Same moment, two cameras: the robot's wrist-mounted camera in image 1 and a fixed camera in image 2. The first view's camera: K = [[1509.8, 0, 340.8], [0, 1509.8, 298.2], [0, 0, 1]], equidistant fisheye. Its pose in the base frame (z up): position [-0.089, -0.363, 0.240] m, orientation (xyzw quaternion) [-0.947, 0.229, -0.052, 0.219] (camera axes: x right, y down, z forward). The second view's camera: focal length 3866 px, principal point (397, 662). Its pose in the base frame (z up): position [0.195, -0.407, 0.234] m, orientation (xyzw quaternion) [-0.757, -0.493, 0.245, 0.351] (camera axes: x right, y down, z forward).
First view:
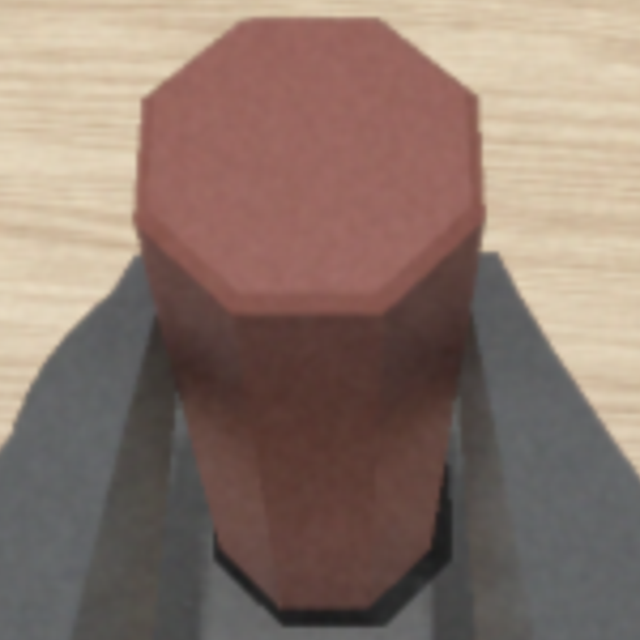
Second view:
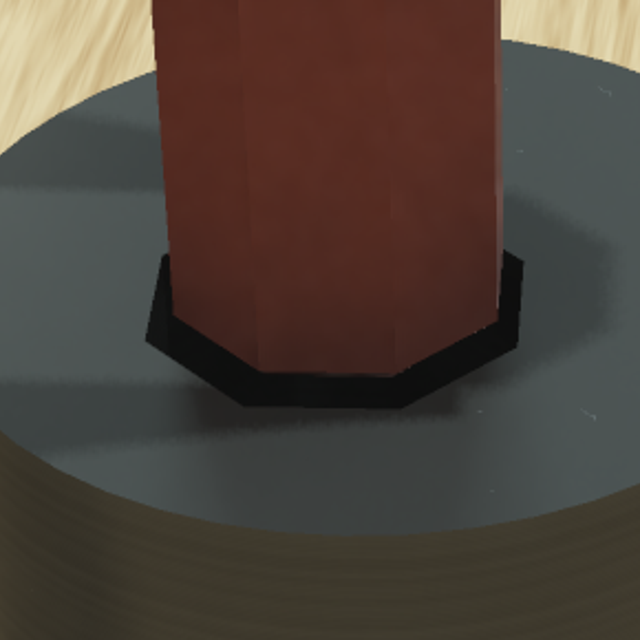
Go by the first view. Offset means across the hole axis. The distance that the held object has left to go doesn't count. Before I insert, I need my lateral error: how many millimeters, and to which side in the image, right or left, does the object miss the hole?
1.0 mm, left
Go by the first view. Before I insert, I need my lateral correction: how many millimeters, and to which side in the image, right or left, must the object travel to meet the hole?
1.0 mm, right
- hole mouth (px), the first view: (333, 512)
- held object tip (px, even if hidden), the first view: (325, 510)
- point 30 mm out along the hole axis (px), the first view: (331, 432)
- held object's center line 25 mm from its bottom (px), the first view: (322, 444)
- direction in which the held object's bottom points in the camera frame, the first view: [0.00, 0.44, 0.90]
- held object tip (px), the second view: (340, 292)
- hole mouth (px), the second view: (336, 300)
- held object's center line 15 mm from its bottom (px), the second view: (334, 141)
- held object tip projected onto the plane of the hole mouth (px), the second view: (340, 293)
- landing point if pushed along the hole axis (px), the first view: (325, 510)
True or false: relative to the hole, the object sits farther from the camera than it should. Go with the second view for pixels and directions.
True
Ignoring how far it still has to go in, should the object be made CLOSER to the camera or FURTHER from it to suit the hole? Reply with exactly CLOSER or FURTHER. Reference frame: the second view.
CLOSER
